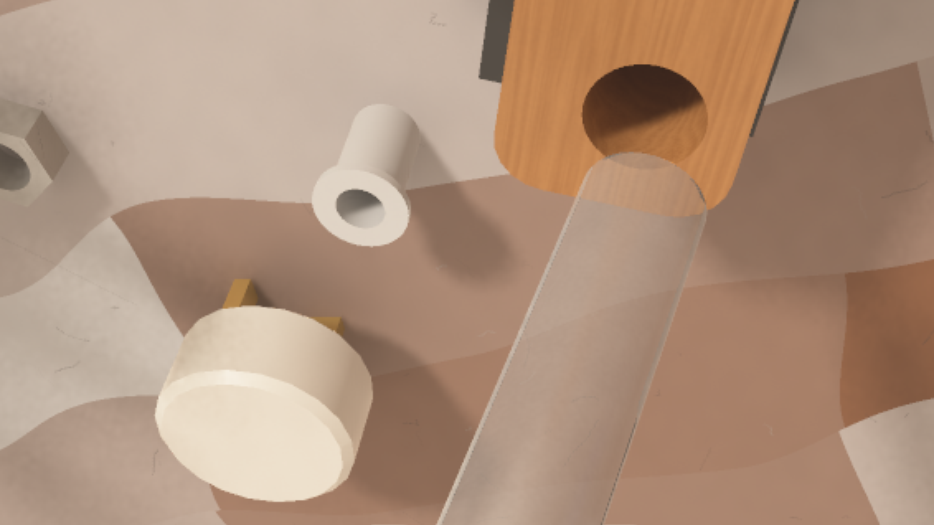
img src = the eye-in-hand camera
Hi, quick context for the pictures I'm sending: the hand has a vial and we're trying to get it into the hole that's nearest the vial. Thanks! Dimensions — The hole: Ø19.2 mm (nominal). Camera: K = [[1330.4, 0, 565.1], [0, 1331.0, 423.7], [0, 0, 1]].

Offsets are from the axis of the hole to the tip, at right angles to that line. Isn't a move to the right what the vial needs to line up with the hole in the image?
No
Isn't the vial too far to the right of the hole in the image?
Yes
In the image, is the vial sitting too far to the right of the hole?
Yes
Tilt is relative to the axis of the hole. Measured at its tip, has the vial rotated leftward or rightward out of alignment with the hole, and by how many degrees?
Rightward, 9°
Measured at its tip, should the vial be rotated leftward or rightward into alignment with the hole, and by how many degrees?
Leftward, 9°
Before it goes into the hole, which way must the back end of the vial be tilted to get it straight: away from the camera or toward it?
The back end must be tilted 4° toward the camera.
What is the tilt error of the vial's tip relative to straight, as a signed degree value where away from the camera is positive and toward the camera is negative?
-4°
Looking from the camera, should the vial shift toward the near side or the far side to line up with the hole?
Far side
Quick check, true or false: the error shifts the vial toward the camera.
True
